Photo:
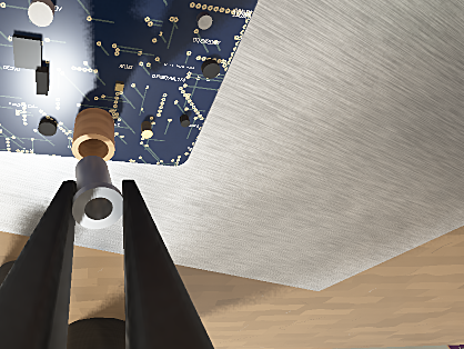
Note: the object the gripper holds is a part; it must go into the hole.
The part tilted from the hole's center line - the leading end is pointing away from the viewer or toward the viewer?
away
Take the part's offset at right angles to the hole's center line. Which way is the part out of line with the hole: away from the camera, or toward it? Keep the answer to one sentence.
It is out of line toward the camera.
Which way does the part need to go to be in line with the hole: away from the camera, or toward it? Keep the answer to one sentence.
It needs to go away from the camera.
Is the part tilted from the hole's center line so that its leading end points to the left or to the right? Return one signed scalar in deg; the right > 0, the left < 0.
-7
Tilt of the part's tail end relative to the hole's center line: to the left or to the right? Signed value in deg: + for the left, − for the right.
-7
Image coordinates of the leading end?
[91, 169]
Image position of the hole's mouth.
[93, 149]
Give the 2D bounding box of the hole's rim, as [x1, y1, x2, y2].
[77, 138, 108, 160]
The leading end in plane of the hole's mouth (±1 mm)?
no
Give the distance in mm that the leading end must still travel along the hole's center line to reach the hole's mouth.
9 mm
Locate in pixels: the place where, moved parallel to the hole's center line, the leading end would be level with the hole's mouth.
[92, 146]
